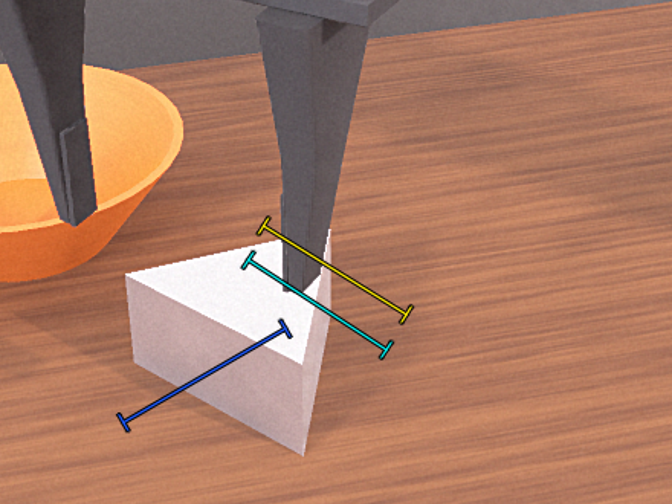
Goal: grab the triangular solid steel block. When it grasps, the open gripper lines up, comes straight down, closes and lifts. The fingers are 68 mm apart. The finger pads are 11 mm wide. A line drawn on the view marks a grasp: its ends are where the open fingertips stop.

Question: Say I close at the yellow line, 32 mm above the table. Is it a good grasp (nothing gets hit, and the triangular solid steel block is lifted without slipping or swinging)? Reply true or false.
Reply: false
